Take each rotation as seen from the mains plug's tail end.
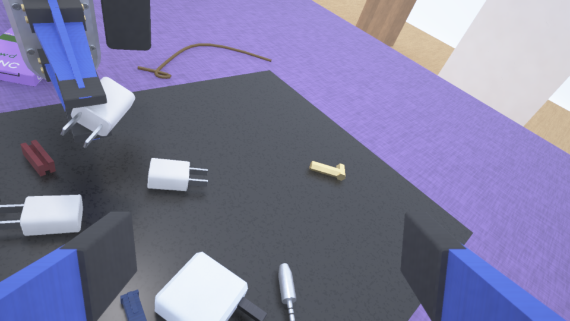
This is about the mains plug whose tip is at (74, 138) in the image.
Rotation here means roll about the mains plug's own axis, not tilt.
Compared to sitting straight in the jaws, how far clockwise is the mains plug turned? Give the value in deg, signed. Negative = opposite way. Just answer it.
-22
